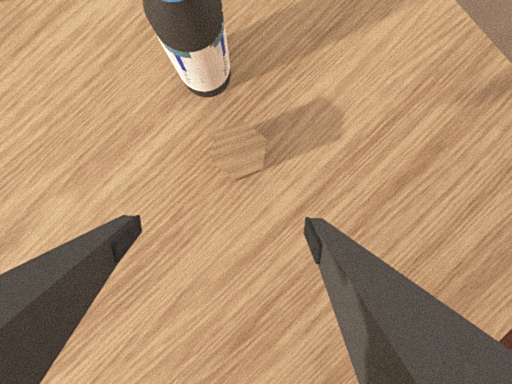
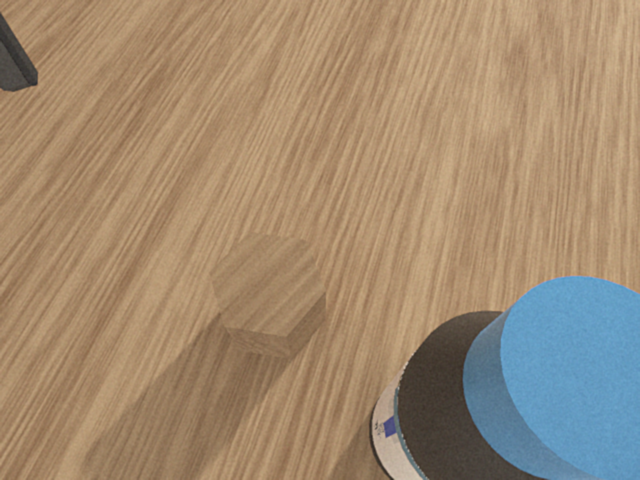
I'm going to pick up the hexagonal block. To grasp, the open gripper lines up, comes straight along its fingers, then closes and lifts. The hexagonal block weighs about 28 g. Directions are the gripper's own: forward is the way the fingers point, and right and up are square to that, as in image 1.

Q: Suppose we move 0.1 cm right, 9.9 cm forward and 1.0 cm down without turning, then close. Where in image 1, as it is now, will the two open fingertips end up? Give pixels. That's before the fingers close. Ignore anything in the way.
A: (190, 178) and (280, 180)

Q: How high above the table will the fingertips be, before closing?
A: 1.2 cm

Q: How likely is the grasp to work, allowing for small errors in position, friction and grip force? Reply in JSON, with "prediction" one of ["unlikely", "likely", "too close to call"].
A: {"prediction": "unlikely"}
